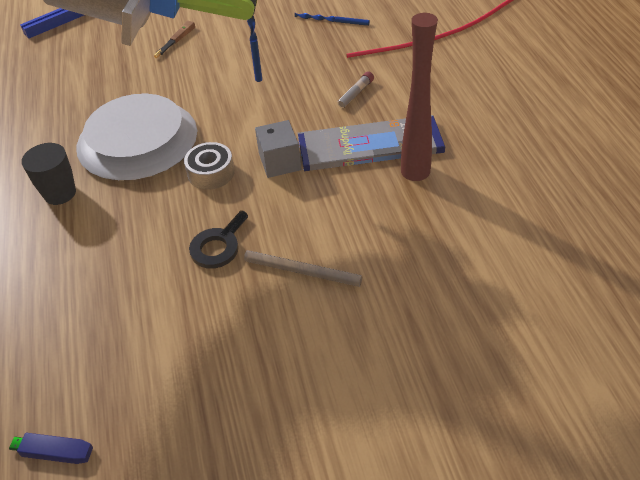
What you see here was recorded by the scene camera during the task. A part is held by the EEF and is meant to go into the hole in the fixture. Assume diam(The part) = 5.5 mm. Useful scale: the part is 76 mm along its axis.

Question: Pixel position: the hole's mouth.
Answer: (270, 131)
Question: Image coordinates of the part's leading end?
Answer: (258, 80)
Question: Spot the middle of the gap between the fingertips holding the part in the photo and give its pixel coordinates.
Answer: (255, 7)
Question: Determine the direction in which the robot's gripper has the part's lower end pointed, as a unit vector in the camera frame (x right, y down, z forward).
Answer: [0.05, 0.68, 0.73]
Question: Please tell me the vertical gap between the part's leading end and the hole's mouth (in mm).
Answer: 47.8 mm
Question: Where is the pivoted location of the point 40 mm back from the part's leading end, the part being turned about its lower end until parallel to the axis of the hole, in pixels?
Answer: (252, 32)
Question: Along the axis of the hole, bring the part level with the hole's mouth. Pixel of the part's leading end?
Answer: (266, 130)
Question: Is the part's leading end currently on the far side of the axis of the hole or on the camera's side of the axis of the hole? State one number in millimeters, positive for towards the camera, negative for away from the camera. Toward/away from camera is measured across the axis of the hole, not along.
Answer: -1.2
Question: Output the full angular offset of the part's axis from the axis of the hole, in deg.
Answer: 2°
